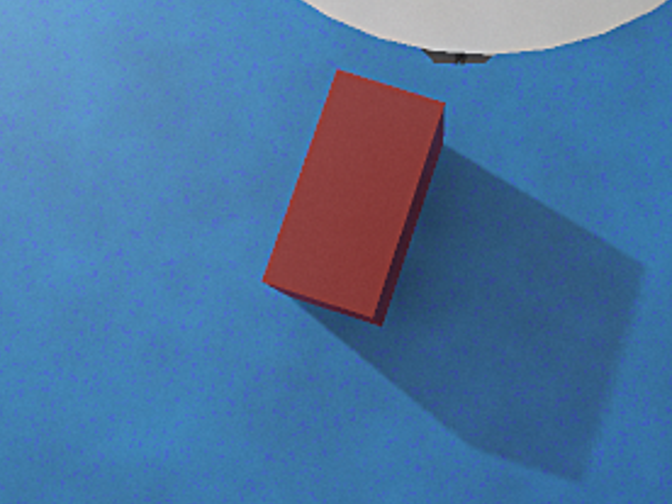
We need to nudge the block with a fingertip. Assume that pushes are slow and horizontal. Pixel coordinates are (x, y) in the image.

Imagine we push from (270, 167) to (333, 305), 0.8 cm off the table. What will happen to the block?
It slides, and turns counterclockwise by about 35° (seen from above).
